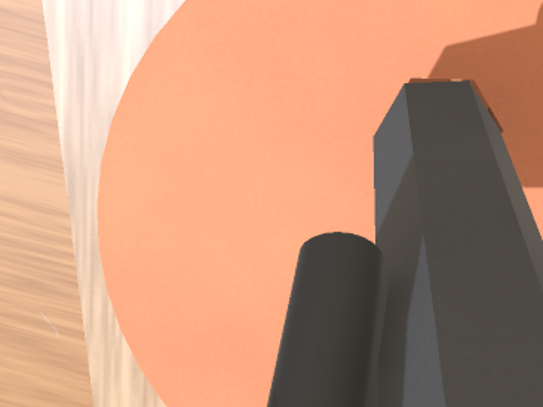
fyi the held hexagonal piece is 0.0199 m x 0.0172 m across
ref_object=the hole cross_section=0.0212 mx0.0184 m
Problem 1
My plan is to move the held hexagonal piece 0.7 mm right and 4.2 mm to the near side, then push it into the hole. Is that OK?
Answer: No. That move goes the wrong way. Swing the held hexagonal piece's back end 9° left, pivoting on its tip. Move the held hexagonal piece 0.7 mm right and 4.2 mm to the far side. Then slide it straight in.

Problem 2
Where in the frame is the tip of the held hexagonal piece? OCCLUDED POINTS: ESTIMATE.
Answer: (436, 131)

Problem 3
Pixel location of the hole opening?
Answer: (441, 129)

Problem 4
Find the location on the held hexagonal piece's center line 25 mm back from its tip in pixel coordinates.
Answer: (453, 212)

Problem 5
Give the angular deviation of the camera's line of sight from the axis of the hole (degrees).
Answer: 23

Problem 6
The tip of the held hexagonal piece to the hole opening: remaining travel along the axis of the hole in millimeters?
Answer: 11.0 mm

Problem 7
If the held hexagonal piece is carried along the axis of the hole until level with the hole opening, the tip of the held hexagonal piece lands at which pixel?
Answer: (441, 106)
